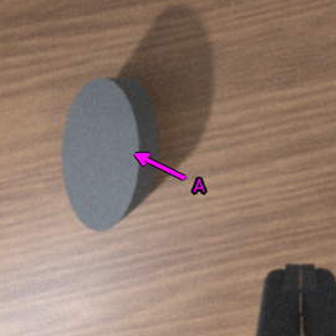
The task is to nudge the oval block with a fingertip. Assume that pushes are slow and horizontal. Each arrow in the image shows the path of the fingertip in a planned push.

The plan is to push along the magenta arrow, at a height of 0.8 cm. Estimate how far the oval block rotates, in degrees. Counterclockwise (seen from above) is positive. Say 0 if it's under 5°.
0
